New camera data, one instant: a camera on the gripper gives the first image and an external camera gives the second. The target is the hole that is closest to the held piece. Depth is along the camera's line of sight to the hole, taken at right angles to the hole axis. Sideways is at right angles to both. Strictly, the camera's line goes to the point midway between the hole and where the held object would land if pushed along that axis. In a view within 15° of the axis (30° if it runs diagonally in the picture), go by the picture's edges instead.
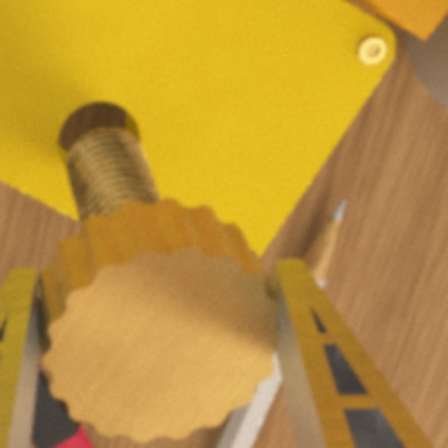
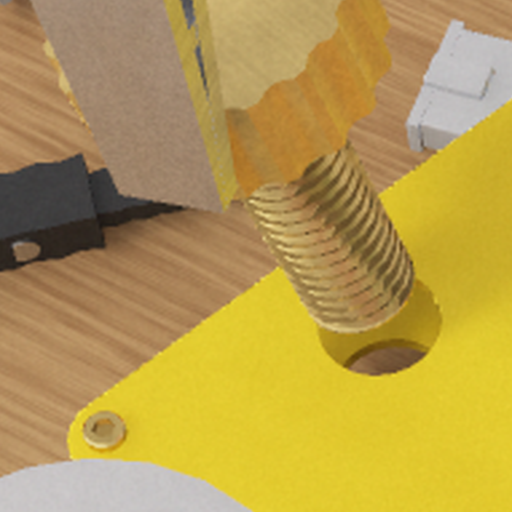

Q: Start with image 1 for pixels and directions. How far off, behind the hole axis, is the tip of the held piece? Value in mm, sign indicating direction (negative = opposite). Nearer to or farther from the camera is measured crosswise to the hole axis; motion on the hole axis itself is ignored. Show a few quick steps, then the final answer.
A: Image 1: tip at (105,162), hole at (99,142)
Image 2: tip at (360,287), hole at (379,322)
Let g be the gap along the axis, d the offset away from image 1's camera, and s the offset to the right in image 1
s ≈ -0.5 mm
In image 1 it looks 4.0 mm out along the axis: 0.3 g + 0.96 d = 4.0
In image 2 it looks 5.0 mm out along the axis: 0.53 g + 0.1 d - 0.84 s = 5.0
Solving: g = 8.3 mm, d = 1.6 mm
=> 1.6

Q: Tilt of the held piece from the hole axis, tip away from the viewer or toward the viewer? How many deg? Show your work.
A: Tip at (105,162)
50 mm back along its center line: (149,304)
If it were straight, that would be at (143,250)
The difference has a component of 54.4 px away from the viewer
At about 5.56 px/mm, that's 54.4 / 5.56 = 9.8 mm
Its tail end leans asin(9.8 / 50) = 11° that way, so its tip points toward the viewer
=> toward, 11°

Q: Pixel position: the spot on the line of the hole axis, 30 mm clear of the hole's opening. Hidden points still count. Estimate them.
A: (118,187)

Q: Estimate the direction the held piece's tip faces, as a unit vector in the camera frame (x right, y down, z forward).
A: [-0.06, -0.61, 0.79]

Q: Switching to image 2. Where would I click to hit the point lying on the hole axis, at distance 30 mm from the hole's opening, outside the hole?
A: (355,200)

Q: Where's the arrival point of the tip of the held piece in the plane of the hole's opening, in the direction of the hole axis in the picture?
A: (367,320)

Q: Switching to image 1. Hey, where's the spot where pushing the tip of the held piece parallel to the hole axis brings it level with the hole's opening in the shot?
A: (99,150)
